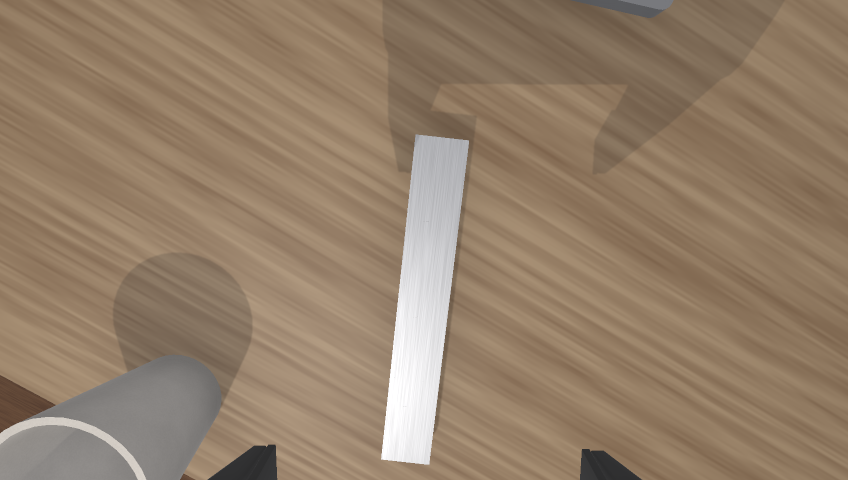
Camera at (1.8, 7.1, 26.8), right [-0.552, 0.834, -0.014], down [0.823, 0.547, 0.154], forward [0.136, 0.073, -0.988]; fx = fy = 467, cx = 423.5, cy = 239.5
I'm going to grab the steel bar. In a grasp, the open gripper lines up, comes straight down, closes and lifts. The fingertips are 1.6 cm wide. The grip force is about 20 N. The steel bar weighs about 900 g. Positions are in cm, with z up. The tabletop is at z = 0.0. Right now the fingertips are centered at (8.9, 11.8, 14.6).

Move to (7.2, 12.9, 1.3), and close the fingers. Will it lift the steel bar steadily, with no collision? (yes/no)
yes

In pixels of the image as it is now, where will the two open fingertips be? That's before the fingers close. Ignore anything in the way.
(385, 303) and (538, 305)

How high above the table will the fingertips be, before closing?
1.3 cm

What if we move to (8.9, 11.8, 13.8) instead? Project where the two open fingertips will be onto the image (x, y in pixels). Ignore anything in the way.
(286, 450) and (570, 455)
